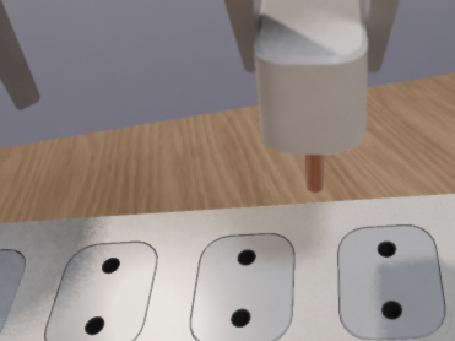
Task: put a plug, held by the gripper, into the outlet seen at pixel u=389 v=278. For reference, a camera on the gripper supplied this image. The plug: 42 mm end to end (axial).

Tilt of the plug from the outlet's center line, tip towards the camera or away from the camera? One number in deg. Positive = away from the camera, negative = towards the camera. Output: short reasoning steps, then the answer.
Tip at [315, 162]
30 mm back along its center line: [312, 61]
If it were straight, that would be at [301, 74]
The difference has a component of 12.9 px away from the camera
At about 2.84 px/mm, that's 12.9 / 2.84 = 4.5 mm
Its tail end leans asin(4.5 / 30) = 9° that way, so its tip points towards the camera
Answer: -9

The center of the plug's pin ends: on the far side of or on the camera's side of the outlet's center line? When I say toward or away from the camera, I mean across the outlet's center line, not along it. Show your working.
Tip at [315, 162], outlet at [389, 278]
Gap along the axis ≈ 36.1 mm
Pushed straight in, it lands at [329, 244]
Its miss has a component of 40.4 px away from the camera
Scale that way ≈ 3.05 px/mm
Offset = 40.4 / 3.05 = 13.2 mm
Answer: Far side

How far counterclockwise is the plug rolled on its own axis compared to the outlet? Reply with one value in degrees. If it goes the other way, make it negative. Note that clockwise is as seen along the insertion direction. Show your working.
Across its tip, its midline runs from [307, 162] to [324, 162]
Matched to the outlet, that would run from [307, 162] to [324, 162]
So it's rolled about 0°
Answer: 0

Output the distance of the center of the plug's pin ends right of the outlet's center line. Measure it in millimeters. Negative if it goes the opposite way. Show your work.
Tip at [315, 162], outlet at [389, 278]
Gap along the axis ≈ 36.1 mm
Pushed straight in, it lands at [329, 244]
Its miss has a component of 55.2 px left
Scale that way ≈ 3.53 px/mm
Offset = 55.2 / 3.53 = 15.6 mm
Answer: -15.6
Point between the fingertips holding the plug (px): [312, 62]
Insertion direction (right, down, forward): [0.11, 0.73, 0.67]
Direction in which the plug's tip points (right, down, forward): [0.02, 0.83, 0.55]
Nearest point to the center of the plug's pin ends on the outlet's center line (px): [383, 196]
